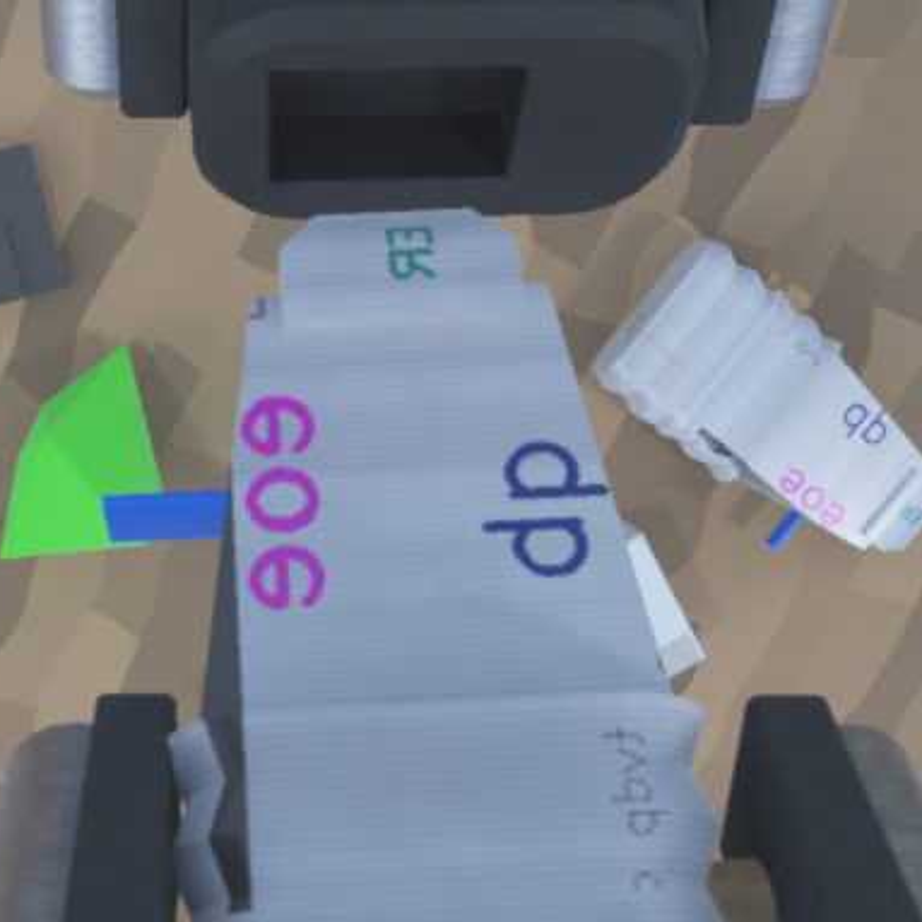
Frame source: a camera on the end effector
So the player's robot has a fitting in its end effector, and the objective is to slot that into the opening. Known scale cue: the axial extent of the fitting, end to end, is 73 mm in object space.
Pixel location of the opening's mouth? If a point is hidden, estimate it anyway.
x=393, y=129

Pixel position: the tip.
x=389, y=242

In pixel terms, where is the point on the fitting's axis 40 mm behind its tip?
x=431, y=765

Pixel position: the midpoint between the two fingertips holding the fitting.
x=454, y=772

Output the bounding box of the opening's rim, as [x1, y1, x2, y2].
[269, 68, 528, 184]

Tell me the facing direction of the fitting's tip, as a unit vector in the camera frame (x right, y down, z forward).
[-0.05, -0.95, 0.30]

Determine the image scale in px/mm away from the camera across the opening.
8.0

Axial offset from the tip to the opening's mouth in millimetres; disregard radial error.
12 mm

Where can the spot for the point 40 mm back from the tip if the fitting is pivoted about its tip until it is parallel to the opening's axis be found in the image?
x=411, y=765

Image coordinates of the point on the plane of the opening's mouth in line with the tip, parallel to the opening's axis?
x=383, y=103

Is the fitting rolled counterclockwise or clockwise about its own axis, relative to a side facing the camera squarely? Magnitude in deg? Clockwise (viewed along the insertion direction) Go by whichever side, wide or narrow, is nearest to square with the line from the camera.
Clockwise, 6°

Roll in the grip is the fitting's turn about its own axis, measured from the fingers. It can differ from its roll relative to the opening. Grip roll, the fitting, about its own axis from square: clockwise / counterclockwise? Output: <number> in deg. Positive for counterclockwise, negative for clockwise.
0

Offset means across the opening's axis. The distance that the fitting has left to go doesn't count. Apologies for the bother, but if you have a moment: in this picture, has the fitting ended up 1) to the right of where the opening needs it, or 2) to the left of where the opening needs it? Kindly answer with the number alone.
2

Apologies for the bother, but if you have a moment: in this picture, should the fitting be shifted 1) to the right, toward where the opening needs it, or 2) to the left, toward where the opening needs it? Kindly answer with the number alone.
1

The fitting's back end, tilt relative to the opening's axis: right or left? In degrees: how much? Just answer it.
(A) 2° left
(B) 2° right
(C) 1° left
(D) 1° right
B

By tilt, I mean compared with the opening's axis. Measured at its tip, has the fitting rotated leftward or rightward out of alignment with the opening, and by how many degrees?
Leftward, 2°

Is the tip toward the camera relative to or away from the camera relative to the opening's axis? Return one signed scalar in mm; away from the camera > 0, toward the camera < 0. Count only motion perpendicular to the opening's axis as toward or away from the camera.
-3

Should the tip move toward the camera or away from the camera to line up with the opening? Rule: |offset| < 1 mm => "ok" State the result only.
Away

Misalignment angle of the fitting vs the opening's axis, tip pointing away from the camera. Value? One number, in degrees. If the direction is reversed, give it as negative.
0

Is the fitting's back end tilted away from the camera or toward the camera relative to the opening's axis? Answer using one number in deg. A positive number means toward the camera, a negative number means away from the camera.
0
